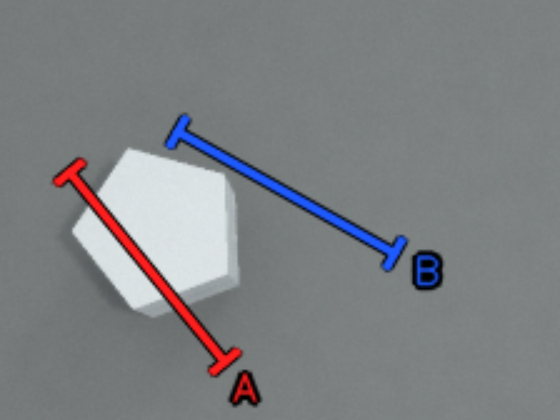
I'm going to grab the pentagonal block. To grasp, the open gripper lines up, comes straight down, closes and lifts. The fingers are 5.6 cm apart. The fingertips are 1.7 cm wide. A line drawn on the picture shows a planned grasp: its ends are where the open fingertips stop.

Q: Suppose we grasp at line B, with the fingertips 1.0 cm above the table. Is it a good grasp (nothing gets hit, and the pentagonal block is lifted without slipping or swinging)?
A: No
